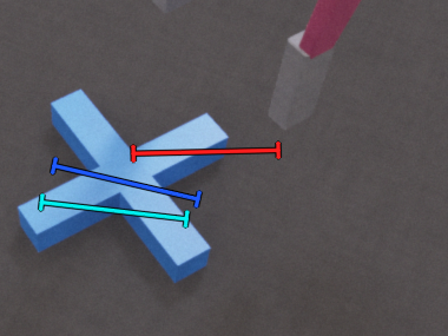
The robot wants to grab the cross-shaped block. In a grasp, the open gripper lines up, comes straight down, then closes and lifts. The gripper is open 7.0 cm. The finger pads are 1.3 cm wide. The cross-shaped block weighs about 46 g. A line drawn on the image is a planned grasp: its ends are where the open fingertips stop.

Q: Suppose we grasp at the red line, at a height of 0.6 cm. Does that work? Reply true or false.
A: false
